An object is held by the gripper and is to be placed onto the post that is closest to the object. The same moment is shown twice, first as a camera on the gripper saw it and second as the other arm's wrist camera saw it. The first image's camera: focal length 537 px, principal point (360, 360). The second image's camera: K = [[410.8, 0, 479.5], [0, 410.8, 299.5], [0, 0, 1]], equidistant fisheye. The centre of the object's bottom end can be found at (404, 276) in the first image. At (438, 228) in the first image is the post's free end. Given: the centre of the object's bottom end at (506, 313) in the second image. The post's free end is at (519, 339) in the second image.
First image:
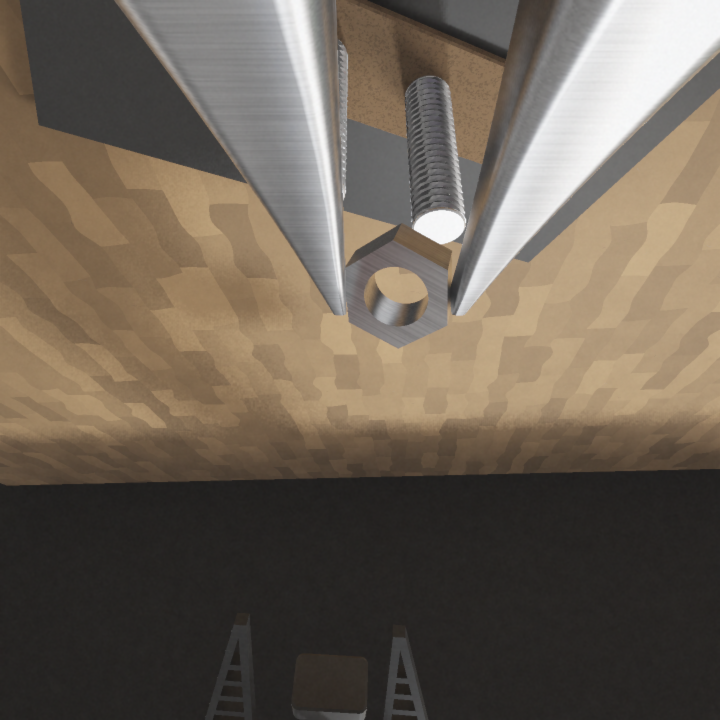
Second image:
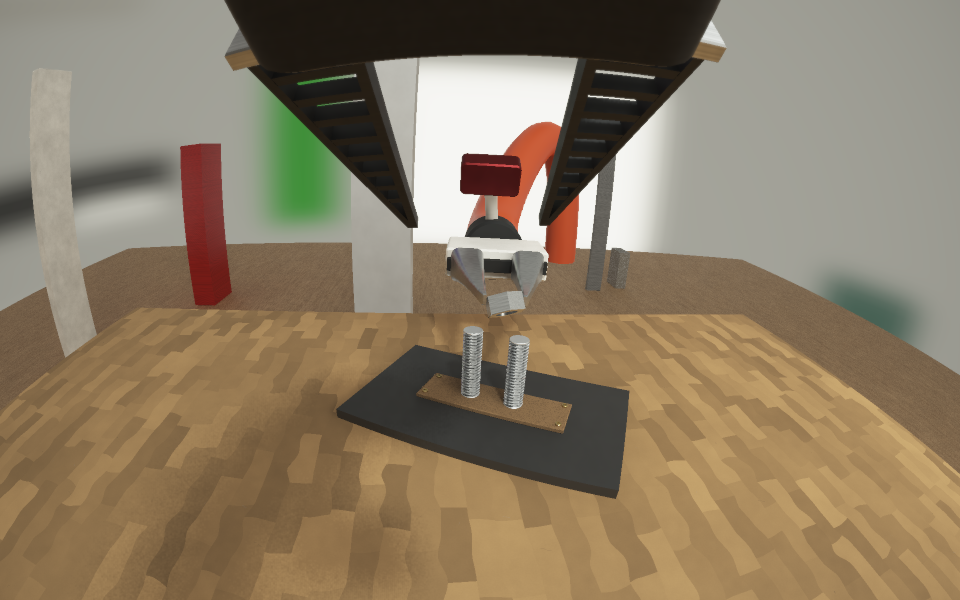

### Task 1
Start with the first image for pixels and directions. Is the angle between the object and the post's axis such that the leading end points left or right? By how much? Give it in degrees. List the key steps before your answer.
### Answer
Leading end at (404, 276)
10 mm back along its center line: (398, 291)
If it were straight, that would be at (405, 307)
The difference has a component of 5.7 px left
At about 3.88 px/mm, that's 5.7 / 3.88 = 1.5 mm
Its tail end leans asin(1.5 / 10) = 9° that way, so its leading end points right
=> Right, 9°
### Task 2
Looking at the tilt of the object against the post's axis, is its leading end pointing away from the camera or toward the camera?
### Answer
Away
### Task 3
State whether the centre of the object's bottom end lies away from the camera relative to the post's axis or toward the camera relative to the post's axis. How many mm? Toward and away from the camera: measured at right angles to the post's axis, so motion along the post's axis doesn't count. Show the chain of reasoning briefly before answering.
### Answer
The first image: leading end at (404, 276), post at (438, 228)
The second image: leading end at (506, 313), post at (519, 339)
Let g be the gap along the axis, d the offset away from the first image's camera, and s the offset to the right in the first image
s ≈ -10.5 mm
In the first image it looks 11.5 mm out along the axis: 0.76 g + 0.65 d + 0.03 s = 11.5
In the second image it looks 17.7 mm out along the axis: 0.91 g - 0.4 d + 0.12 s = 17.7
Solving: g = 19.0 mm, d = -4.1 mm
=> Toward, 4.1 mm
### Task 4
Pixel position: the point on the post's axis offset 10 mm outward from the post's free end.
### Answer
(441, 255)
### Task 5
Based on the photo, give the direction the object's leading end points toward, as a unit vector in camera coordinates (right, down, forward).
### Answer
[0.22, -0.52, 0.83]
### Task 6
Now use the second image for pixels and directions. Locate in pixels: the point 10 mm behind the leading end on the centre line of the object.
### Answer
(504, 300)
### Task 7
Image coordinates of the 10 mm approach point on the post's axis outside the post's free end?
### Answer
(520, 326)
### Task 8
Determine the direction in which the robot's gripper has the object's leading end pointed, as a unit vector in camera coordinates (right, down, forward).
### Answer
[0.19, 0.97, -0.17]
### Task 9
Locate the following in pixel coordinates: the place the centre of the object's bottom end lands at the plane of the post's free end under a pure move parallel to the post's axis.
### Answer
(504, 337)
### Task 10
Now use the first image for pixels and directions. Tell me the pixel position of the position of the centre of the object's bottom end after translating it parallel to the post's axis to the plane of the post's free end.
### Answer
(401, 221)
